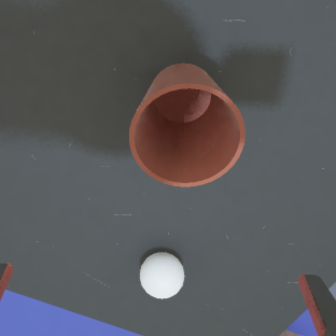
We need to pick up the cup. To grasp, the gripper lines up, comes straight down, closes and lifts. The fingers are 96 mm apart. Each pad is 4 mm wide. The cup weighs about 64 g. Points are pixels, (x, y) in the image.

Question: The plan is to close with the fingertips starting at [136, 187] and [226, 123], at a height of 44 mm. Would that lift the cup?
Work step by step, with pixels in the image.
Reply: Way in: a finger hits the cup at [238, 147].
Answer: No
